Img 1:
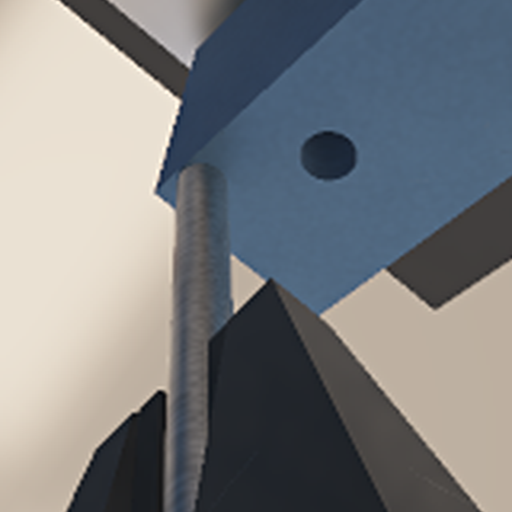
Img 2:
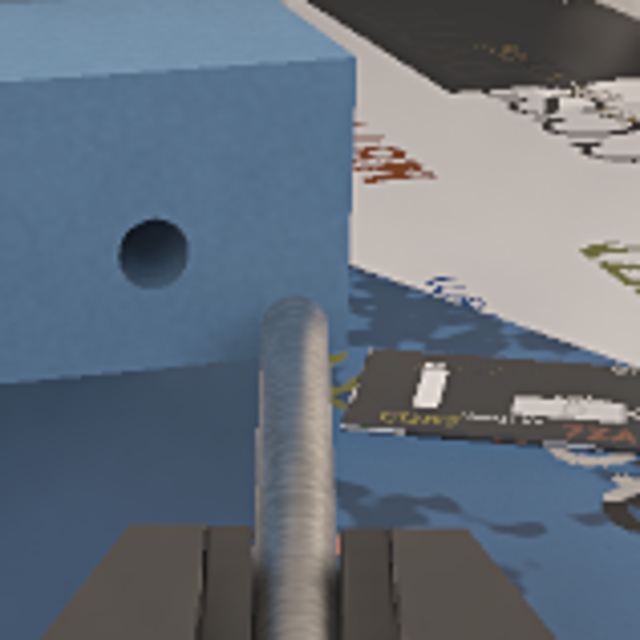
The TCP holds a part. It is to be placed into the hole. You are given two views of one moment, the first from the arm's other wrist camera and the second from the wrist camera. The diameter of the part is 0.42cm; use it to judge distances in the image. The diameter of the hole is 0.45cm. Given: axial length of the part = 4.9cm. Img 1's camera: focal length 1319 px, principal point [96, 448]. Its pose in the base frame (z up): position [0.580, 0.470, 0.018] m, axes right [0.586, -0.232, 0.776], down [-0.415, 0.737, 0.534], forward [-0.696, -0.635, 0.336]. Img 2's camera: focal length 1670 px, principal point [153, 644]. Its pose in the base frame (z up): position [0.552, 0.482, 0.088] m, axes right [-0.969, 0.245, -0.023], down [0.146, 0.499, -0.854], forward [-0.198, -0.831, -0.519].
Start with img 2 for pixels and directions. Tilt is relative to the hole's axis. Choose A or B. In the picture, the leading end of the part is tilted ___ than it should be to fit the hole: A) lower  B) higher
B
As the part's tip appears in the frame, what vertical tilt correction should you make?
Tip tilted down
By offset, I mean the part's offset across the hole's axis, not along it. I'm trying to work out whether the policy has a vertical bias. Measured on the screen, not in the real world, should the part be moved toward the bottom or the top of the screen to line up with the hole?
Top
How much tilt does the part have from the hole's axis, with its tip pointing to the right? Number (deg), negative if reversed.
15
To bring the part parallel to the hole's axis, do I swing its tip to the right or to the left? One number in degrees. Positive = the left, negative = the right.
15
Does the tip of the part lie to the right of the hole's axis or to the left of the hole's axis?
Right
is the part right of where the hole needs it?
yes
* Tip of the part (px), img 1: [202, 188]
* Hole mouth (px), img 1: [328, 156]
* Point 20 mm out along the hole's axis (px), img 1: [304, 321]
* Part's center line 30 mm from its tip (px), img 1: [201, 373]
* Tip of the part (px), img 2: [294, 326]
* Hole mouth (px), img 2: [153, 254]
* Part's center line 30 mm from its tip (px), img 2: [296, 565]
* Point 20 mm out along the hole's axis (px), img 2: [227, 374]
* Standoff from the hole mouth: 1 mm
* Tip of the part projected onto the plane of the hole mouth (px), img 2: [291, 322]
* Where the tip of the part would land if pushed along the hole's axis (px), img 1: [203, 183]
